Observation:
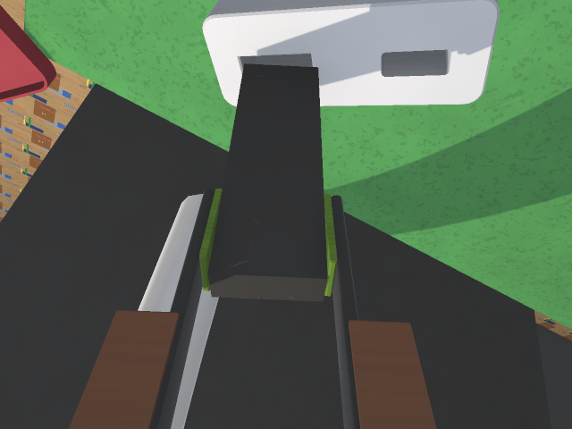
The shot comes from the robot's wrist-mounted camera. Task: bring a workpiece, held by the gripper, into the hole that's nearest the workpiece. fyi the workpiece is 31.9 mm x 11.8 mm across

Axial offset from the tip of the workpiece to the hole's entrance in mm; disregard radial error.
5.7 mm
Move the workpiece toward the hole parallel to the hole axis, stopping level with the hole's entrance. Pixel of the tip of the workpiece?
[283, 70]
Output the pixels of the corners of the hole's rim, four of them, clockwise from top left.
[239, 57], [310, 54], [314, 79], [245, 81]
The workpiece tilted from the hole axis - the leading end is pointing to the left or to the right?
Left
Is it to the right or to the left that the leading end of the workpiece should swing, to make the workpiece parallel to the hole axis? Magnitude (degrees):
Right, 9 deg
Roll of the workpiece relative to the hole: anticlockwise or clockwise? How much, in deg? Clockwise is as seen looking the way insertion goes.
Clockwise, 11 deg
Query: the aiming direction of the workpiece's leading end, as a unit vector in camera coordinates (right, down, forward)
[0.03, -0.74, 0.67]
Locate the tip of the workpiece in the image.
[280, 77]
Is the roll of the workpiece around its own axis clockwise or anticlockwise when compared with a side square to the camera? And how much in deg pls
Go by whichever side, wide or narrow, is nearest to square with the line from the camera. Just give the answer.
Anticlockwise, 1 deg
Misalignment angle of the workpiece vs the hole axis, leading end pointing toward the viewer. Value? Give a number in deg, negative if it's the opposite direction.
-5
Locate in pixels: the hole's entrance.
[276, 68]
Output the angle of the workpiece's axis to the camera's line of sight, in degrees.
31 deg
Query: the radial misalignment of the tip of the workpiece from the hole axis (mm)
3.2 mm
